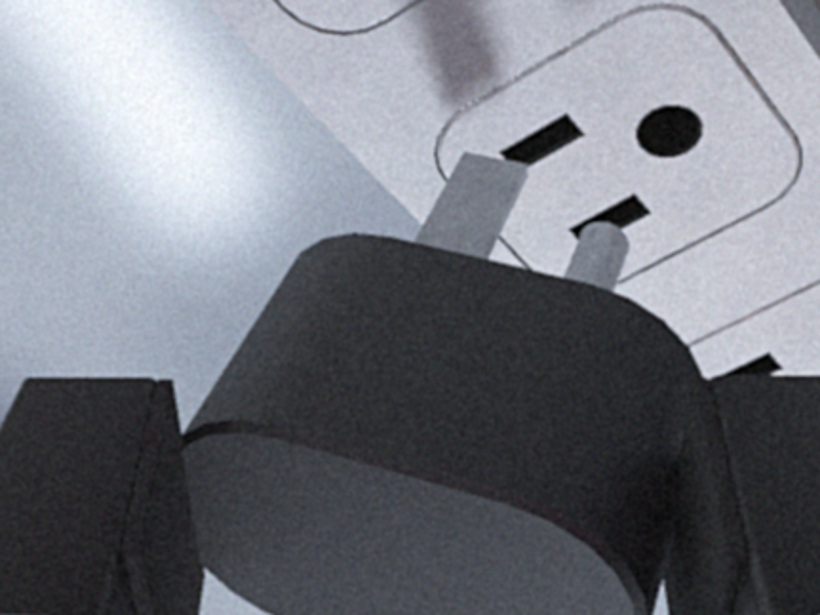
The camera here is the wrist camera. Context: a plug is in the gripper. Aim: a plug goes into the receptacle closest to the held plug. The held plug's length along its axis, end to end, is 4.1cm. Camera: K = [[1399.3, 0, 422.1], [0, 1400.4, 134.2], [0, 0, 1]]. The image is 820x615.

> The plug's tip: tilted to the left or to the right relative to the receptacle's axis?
Right
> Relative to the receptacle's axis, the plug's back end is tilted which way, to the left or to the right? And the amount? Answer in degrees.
Left, 19°
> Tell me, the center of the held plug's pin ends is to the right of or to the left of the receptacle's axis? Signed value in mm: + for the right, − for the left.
-7.9
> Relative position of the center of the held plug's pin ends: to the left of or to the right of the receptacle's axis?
Left
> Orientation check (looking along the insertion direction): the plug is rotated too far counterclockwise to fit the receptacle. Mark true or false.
False
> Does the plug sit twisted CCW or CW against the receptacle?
It sits twisted 36° CW.
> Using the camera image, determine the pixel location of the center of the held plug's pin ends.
(546, 225)
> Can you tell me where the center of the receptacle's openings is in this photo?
(619, 159)
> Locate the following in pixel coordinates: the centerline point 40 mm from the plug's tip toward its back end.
(397, 557)
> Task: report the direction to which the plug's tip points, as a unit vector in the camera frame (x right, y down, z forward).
[0.34, -0.57, 0.75]
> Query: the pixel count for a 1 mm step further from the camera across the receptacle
7.8
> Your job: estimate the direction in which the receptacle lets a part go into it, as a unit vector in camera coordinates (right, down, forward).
[0.00, -0.60, 0.80]
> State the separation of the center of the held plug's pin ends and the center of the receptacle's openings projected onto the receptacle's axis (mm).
9.7 mm
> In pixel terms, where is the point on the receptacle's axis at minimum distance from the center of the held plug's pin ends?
(630, 222)
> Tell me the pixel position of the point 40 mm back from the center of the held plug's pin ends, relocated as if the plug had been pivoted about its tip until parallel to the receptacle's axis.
(583, 584)
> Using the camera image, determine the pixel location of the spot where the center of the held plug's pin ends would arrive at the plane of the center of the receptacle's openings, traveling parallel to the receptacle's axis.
(539, 162)
